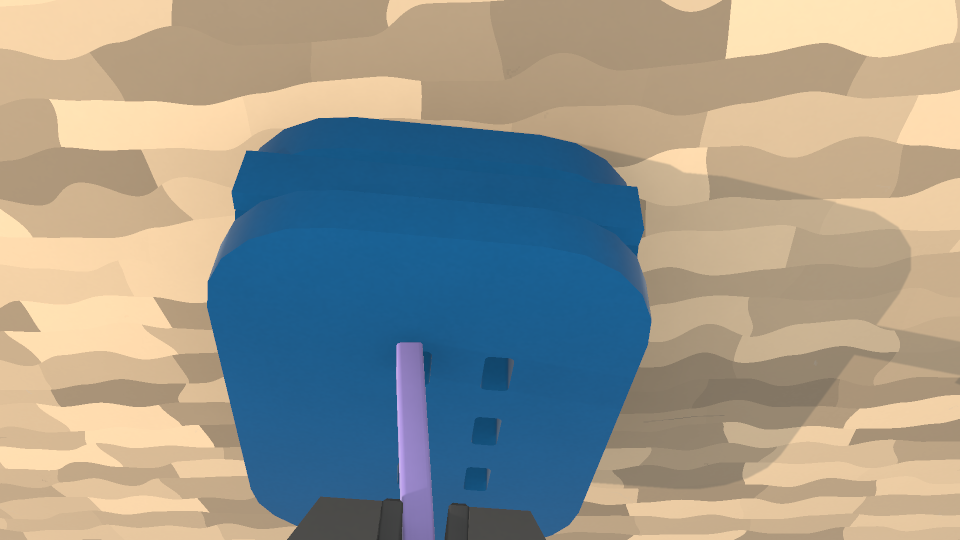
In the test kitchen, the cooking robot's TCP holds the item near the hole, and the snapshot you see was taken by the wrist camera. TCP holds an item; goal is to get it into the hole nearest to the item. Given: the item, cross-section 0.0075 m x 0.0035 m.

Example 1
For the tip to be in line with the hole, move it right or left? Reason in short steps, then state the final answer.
Tip at (409, 360), hole at (416, 367)
Gap along the axis ≈ 0.6 mm
Pushed straight in, it lands at (409, 356)
Its miss has a component of 8.1 px left
Scale that way ≈ 7.07 px/mm
Offset = 8.1 / 7.07 = 1.1 mm
=> Right
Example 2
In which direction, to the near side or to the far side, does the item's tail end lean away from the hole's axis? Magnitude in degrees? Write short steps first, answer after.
If it were straight, the item would be seen about 54° from end-on
It's seen about 50° from end-on
Its tail end leans 54 - 50 = 4° to the near side, so its tip points to the far side
=> 4° to the near side
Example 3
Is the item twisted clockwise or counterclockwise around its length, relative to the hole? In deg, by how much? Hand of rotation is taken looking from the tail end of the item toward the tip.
1° counterclockwise
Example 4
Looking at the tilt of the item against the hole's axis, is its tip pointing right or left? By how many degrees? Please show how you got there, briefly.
Tip at (409, 360)
20 mm back along its center line: (415, 486)
If it were straight, that would be at (394, 491)
The difference has a component of 20.1 px right
At about 8.18 px/mm, that's 20.1 / 8.18 = 2.5 mm
Its tail end leans asin(2.5 / 20) = 7° that way, so its tip points left
=> 7° left
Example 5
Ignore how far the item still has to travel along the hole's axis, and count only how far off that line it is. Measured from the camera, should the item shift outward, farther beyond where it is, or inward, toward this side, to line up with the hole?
Outward
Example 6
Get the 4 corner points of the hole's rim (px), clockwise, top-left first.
(402, 349), (432, 352), (429, 385), (401, 383)
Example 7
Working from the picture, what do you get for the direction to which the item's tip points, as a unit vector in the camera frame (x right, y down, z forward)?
[-0.10, -0.69, 0.71]
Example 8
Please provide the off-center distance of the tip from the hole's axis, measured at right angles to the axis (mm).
2.7
